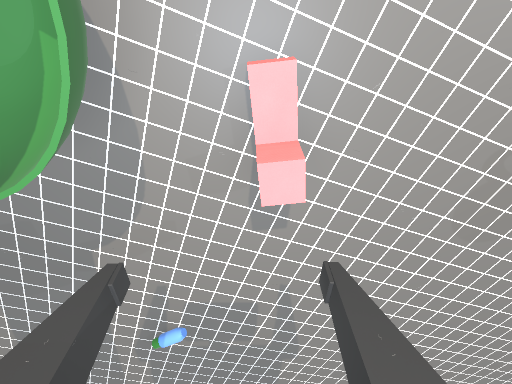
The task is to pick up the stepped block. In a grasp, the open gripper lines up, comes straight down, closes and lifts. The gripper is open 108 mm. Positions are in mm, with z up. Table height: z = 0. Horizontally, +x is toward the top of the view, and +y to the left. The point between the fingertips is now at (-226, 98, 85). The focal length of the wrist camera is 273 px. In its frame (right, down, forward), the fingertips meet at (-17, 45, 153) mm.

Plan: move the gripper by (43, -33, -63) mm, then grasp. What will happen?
It's held firmly, and lifts cleanly.
